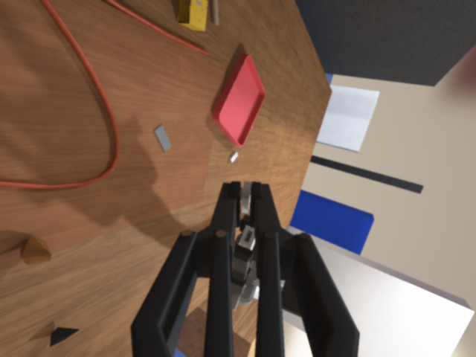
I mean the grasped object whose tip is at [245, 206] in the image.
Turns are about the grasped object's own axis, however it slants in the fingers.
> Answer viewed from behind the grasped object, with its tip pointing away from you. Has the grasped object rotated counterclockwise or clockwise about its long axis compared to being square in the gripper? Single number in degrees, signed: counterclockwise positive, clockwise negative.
-7
